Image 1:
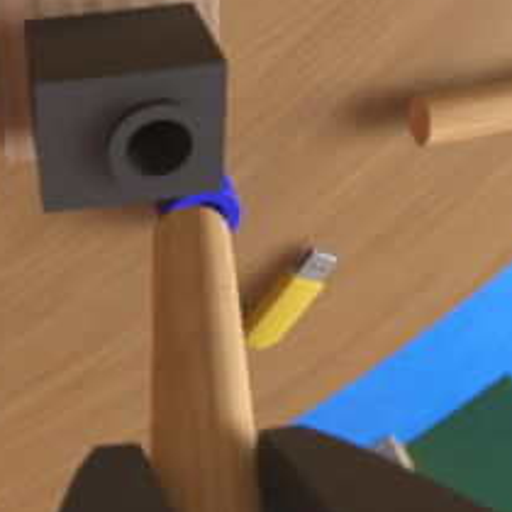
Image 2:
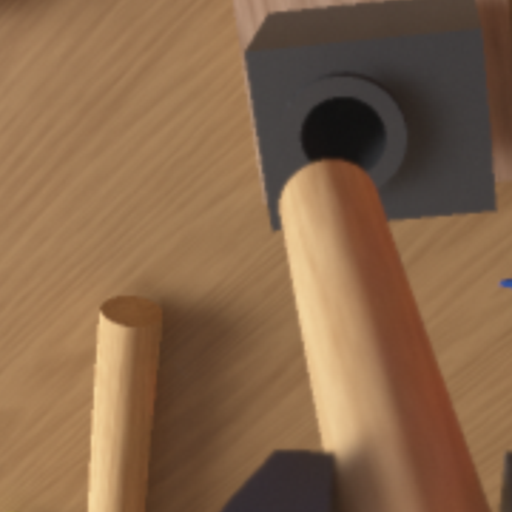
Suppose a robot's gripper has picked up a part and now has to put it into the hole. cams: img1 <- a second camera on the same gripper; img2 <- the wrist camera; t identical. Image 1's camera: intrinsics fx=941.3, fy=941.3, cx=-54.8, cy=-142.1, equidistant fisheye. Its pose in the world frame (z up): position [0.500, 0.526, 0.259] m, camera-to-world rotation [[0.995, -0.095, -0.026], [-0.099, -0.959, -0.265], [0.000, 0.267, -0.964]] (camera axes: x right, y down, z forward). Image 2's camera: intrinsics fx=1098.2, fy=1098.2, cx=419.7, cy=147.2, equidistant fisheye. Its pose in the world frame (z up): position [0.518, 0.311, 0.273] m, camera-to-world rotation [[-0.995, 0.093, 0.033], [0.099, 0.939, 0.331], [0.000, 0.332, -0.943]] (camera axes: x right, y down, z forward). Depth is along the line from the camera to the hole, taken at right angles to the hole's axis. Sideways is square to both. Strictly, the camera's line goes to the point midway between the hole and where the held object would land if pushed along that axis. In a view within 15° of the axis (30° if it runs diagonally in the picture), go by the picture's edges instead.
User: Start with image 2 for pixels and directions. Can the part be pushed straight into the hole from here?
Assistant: Not yet. Tilt the part's back end 12° to the left and 3° nearer to the camera, pivoting on its tip. Then push it straight in.
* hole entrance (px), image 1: [159, 148]
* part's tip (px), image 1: [191, 238]
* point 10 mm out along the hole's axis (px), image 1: [166, 169]
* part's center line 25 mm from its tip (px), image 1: [195, 301]
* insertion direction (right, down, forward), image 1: [0.00, -0.27, 0.96]
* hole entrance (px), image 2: [343, 137]
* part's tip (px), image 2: [329, 204]
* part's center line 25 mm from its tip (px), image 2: [348, 276]
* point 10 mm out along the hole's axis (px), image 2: [340, 153]
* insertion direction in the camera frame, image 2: [0.00, -0.33, 0.94]
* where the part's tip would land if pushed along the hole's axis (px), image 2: [343, 136]
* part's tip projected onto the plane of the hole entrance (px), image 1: [159, 149]
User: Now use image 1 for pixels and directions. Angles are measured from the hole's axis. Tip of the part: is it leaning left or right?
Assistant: Right.
